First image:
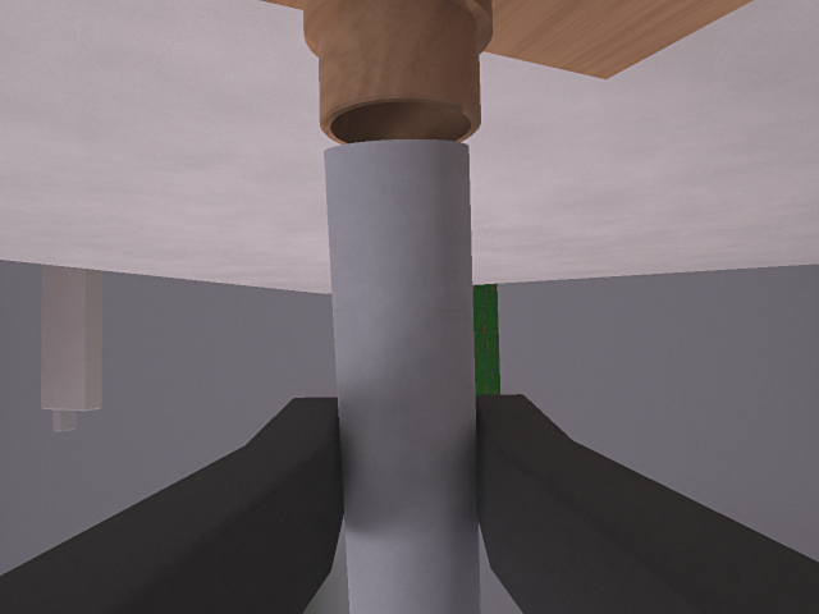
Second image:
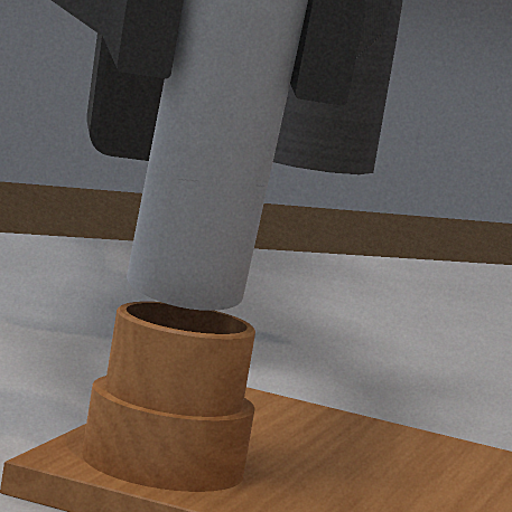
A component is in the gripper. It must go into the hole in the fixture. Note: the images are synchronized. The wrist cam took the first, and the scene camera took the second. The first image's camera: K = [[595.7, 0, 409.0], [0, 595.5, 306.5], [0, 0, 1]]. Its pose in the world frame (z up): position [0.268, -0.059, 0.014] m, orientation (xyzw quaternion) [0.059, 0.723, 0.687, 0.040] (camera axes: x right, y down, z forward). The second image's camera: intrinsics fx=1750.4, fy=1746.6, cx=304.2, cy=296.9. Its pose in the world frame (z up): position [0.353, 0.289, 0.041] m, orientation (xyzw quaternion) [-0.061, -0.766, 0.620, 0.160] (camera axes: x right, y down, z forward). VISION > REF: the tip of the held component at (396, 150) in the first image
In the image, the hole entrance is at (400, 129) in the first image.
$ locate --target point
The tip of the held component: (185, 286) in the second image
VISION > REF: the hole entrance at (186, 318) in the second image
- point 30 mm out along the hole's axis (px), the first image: (405, 342)
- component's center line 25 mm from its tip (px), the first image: (404, 335)
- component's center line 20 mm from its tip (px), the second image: (208, 170)
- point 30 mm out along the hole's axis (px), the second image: (216, 134)
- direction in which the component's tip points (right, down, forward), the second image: [-0.21, 0.91, 0.35]
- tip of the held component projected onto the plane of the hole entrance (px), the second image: (180, 311)
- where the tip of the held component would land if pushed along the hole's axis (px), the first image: (395, 118)
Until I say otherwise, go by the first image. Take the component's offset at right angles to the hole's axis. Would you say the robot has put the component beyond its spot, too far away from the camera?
No
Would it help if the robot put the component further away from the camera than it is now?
Yes
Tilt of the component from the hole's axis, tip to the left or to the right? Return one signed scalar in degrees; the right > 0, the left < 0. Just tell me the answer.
-1
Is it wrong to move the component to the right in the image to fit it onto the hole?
No
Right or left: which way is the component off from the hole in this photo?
It's off to the left.
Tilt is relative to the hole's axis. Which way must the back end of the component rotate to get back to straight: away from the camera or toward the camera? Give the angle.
Toward the camera, 10°
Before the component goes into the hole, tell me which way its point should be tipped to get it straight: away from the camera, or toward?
Away
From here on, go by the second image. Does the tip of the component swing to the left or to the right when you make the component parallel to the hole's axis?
right
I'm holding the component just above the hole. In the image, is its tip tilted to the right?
No
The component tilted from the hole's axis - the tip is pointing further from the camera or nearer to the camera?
further
